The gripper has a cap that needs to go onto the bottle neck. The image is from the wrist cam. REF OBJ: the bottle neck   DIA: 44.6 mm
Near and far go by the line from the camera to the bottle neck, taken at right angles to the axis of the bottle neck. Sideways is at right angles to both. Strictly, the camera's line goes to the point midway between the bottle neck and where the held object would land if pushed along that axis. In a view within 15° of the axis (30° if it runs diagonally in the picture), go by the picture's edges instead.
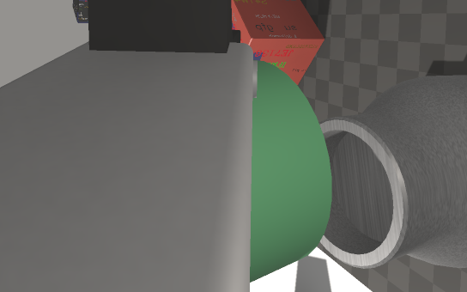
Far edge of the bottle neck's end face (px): (298, 196)
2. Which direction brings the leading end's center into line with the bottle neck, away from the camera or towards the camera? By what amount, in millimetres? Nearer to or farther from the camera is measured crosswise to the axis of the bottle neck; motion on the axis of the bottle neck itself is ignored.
Away, 7.1 mm
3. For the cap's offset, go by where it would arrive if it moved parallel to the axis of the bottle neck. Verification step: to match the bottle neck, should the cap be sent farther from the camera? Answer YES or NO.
YES
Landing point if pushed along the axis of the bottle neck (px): (348, 143)
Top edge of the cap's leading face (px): (237, 65)
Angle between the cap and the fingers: 54.2°
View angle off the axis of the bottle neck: 44.7°
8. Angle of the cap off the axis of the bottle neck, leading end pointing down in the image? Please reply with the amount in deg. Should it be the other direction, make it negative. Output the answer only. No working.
-4.4
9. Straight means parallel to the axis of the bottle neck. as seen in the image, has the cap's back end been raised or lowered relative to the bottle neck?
it's been lowered.
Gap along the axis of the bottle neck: 33.2 mm
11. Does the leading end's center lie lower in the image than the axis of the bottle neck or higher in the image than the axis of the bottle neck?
Higher
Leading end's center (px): (261, 157)
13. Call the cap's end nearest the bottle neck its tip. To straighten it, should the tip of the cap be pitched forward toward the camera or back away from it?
The tip should be pitched back away from the camera.
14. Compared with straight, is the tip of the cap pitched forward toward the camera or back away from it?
The tip is pitched forward toward the camera.
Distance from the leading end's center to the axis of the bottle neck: 14.8 mm
